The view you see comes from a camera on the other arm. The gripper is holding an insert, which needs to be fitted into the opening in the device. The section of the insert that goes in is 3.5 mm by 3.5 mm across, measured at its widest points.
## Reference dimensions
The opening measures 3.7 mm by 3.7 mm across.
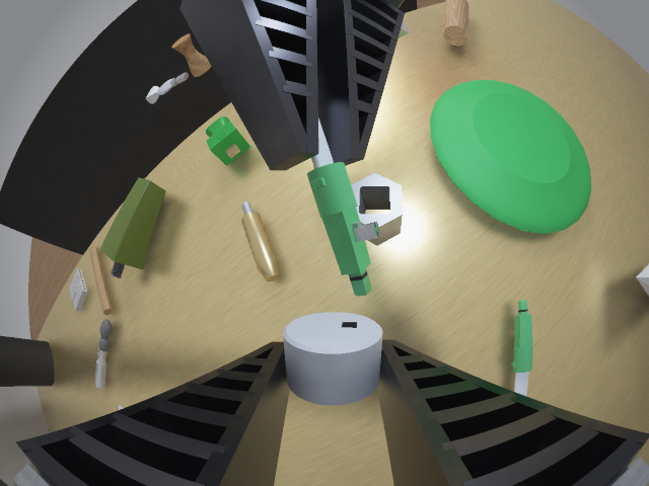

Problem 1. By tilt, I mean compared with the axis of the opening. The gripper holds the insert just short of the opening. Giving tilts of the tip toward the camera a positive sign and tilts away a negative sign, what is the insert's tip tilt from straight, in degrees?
-4°
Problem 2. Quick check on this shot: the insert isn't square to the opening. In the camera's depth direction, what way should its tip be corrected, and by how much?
Toward the camera, 4°
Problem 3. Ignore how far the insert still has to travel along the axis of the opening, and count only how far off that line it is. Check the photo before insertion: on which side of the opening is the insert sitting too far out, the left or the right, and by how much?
The right, 4 mm
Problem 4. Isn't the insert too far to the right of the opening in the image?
Yes
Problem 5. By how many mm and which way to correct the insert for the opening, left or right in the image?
4 mm left
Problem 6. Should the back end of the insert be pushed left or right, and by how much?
Right, 16°
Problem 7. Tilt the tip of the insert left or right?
Left
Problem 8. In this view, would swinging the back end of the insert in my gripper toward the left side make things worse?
Yes
